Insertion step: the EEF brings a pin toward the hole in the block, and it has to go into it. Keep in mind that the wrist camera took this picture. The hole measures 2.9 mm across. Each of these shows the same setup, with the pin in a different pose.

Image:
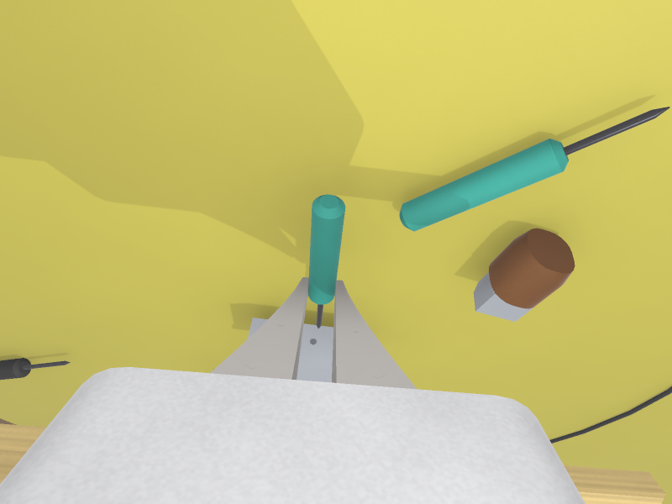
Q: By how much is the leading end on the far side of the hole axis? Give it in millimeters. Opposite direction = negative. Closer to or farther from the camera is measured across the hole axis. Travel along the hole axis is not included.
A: 0
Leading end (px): [318, 328]
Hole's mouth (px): [313, 341]
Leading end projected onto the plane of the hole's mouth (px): [317, 341]
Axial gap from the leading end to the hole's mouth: 11 mm

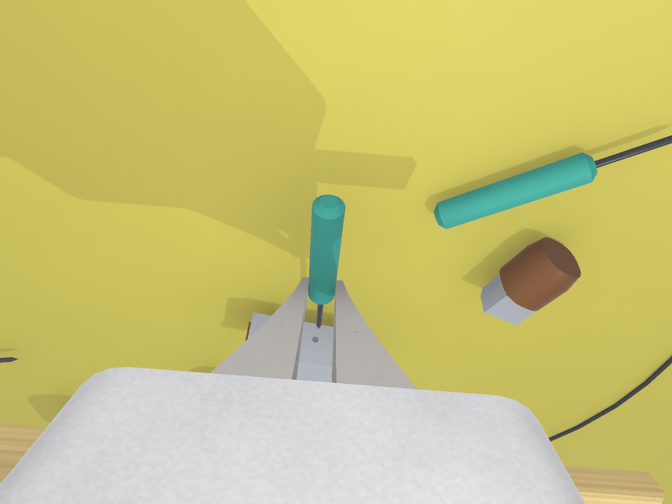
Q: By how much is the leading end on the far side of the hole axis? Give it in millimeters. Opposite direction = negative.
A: -1
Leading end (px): [318, 328]
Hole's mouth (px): [315, 339]
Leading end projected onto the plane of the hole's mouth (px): [313, 341]
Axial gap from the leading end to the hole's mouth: 10 mm

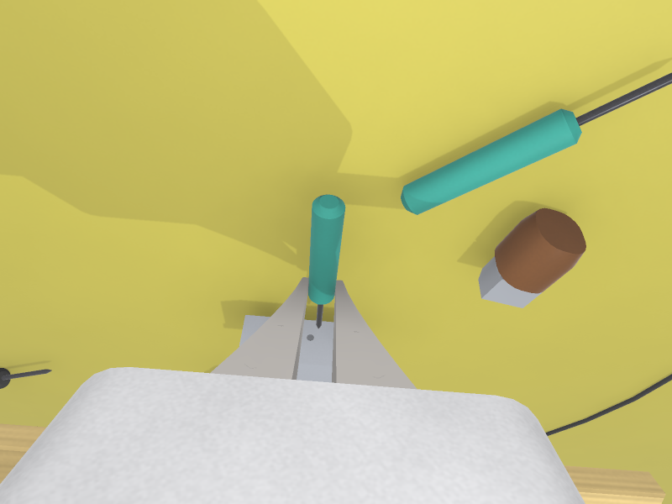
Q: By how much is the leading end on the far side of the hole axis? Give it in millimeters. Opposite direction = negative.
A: 4
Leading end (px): [318, 328]
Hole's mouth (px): [310, 337]
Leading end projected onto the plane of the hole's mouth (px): [318, 330]
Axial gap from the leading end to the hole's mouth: 1 mm

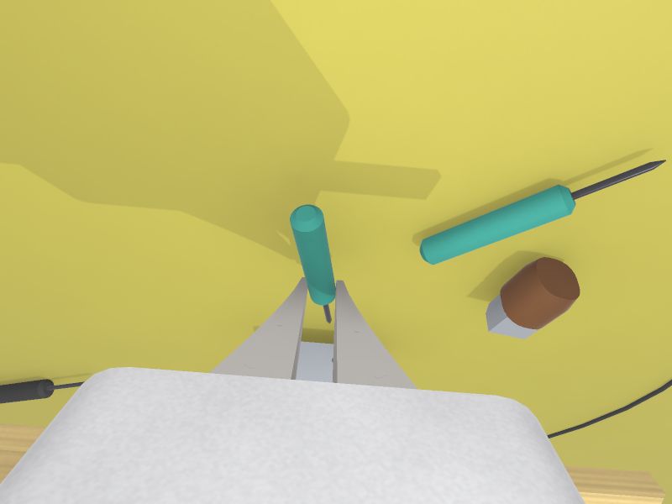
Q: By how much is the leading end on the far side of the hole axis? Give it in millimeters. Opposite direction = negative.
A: 3
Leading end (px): [329, 323]
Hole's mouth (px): [334, 360]
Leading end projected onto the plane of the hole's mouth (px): [326, 352]
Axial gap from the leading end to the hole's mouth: 27 mm

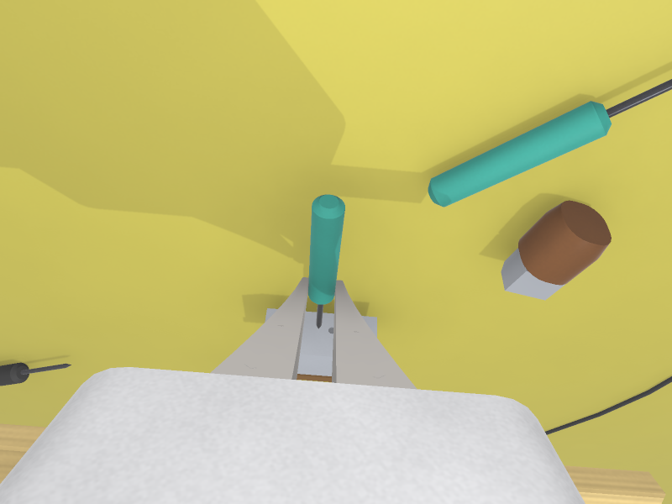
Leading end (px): [318, 328]
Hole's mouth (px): [331, 330]
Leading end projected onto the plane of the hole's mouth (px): [318, 329]
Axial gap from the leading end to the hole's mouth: 1 mm

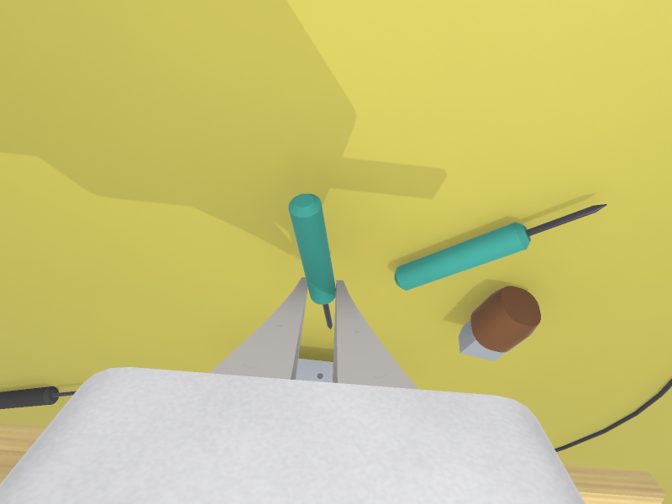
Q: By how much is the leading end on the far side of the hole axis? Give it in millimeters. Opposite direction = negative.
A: -1
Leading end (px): [330, 329]
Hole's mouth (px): [320, 376]
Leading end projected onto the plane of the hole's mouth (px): [324, 377]
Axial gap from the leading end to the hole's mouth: 46 mm
